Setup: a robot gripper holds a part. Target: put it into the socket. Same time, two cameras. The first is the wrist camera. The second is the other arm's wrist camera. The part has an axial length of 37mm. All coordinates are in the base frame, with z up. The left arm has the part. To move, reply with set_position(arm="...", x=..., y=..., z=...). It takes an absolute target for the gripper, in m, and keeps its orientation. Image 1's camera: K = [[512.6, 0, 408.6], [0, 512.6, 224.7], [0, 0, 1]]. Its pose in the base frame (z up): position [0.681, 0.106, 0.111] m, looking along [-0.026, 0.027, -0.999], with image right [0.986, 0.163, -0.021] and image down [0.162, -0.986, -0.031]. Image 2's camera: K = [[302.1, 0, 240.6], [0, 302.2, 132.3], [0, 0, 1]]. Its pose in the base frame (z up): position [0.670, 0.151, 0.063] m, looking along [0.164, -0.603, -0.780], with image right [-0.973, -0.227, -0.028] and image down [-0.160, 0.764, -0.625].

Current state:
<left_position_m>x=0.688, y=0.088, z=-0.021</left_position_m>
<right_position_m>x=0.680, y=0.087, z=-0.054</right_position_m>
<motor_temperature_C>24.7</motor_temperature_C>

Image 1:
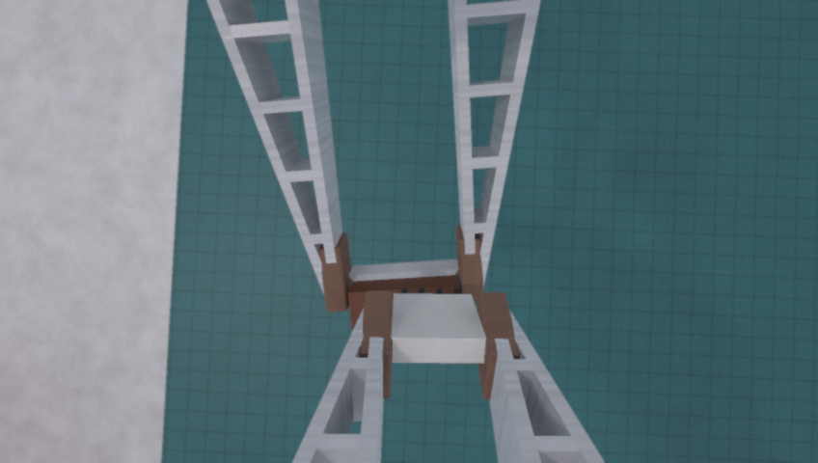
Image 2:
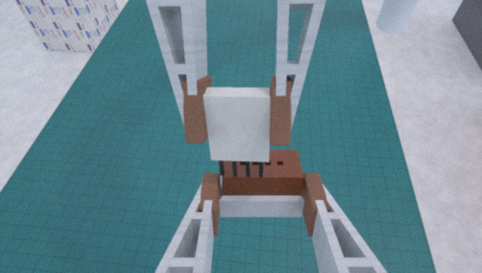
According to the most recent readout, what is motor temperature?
24.7 C

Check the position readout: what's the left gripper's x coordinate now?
0.688 m

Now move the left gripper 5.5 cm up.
set_position(arm="left", x=0.688, y=0.088, z=0.034)
